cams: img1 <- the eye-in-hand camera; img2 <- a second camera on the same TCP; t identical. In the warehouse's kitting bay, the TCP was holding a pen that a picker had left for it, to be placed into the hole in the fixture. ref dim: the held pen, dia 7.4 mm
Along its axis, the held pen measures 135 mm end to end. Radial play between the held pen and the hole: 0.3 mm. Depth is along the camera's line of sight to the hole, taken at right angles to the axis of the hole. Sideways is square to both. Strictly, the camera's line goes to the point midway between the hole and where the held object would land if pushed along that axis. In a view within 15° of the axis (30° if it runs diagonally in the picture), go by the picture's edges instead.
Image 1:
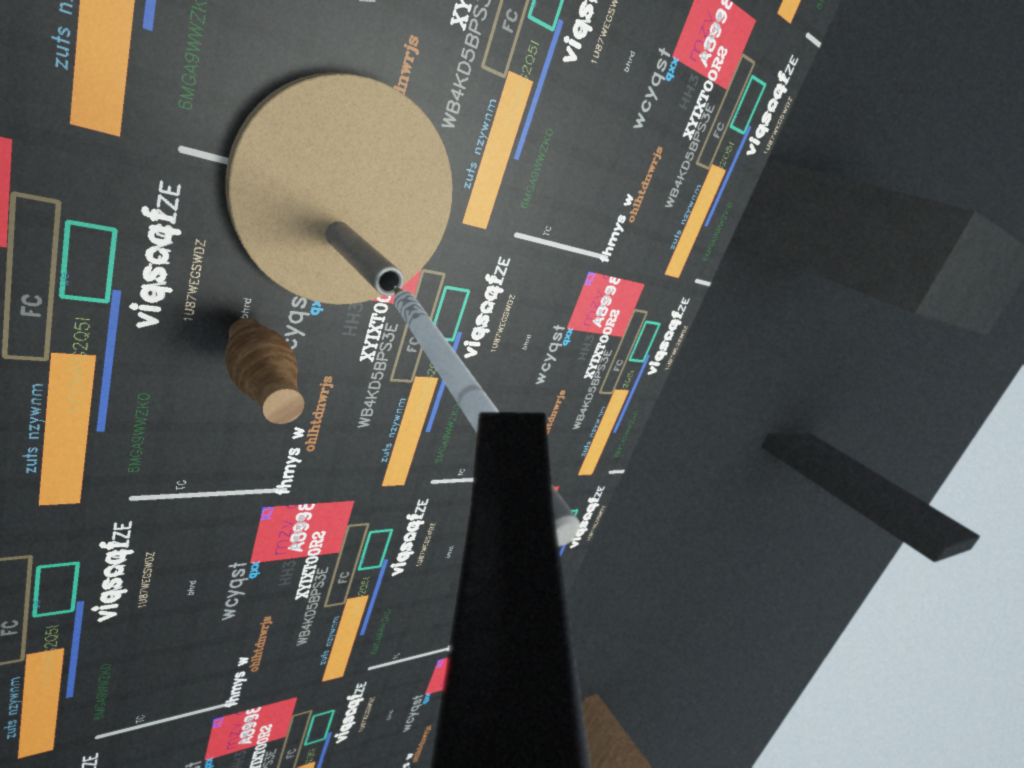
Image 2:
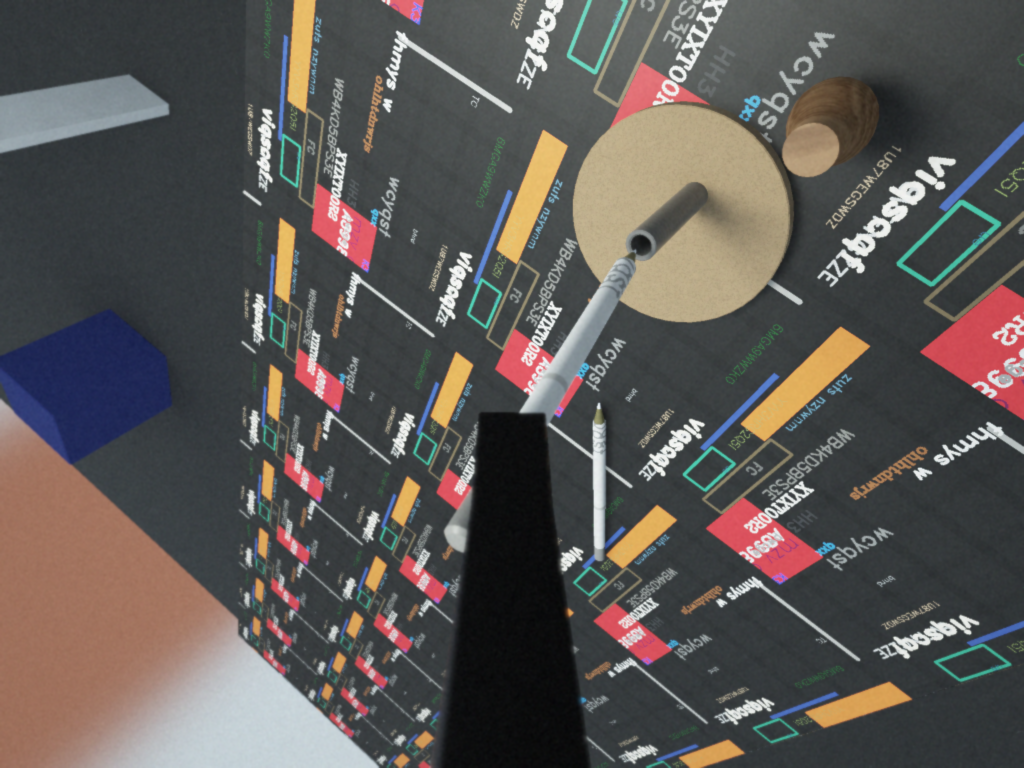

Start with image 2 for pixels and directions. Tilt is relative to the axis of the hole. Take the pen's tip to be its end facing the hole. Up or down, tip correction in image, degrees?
Down 8°

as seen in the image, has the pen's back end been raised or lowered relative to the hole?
it's been lowered.

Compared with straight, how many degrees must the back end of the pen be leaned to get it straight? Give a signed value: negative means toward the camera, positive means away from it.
+3°

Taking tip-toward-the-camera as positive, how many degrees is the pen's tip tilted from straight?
-3 degrees

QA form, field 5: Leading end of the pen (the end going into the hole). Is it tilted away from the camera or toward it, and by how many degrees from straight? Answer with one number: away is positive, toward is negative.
3°
